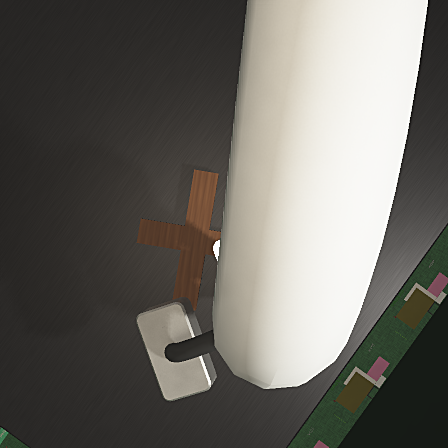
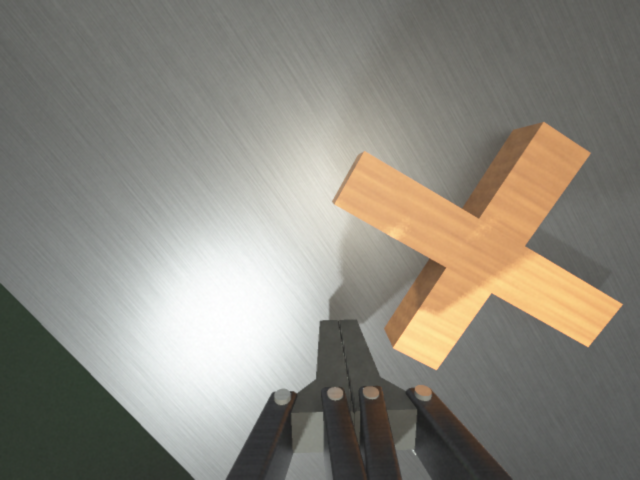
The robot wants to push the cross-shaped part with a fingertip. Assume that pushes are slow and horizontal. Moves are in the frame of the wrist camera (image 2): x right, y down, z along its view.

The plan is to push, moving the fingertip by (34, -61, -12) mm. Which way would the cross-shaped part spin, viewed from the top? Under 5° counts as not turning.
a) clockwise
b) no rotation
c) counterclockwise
a

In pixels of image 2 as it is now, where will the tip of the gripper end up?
(420, 197)

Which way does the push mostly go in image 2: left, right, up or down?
up

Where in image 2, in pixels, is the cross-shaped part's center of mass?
(474, 251)

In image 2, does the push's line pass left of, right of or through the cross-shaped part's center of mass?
Left of it
